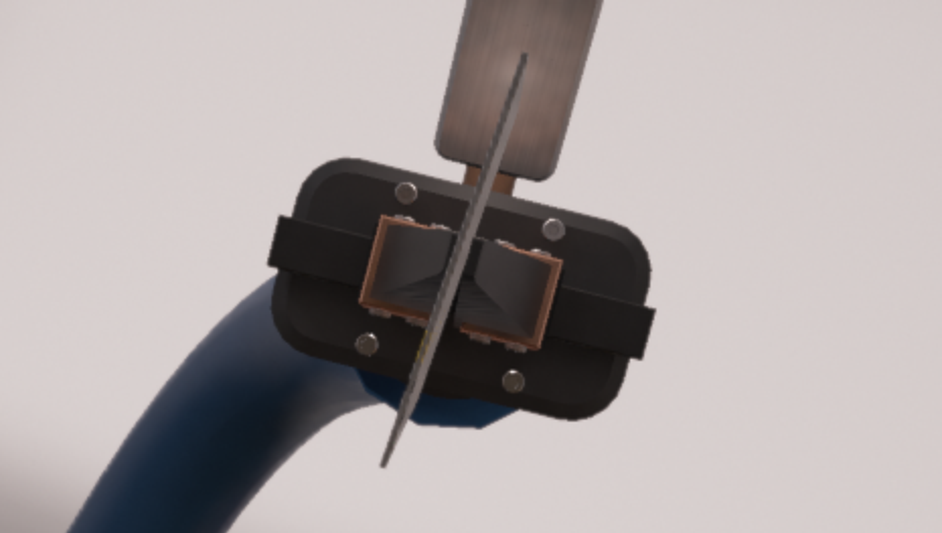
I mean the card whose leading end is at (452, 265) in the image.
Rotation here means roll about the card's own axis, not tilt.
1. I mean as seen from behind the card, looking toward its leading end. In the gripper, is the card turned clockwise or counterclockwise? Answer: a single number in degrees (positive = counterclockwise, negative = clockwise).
5
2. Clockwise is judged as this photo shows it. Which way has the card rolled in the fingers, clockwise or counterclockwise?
clockwise
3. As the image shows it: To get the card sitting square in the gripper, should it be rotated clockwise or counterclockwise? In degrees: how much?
5° counterclockwise
